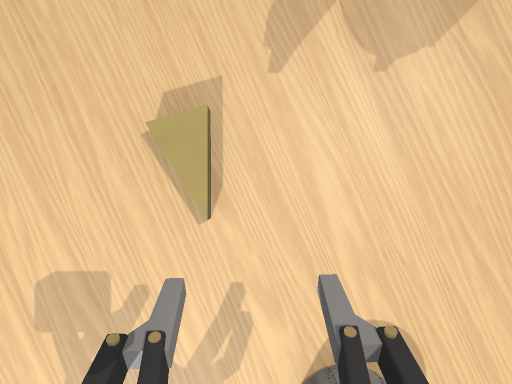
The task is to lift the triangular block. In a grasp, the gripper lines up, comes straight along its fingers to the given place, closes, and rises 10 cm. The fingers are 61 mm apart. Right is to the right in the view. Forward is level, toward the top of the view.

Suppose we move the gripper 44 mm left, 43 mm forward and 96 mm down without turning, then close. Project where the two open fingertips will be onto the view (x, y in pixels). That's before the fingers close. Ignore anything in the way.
(150, 192) and (233, 191)

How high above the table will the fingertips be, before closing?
12 mm

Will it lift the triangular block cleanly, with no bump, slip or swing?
Yes.

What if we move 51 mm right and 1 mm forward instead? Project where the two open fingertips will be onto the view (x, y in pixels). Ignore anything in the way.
(297, 283) and (428, 280)

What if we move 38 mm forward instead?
(185, 203) and (317, 200)
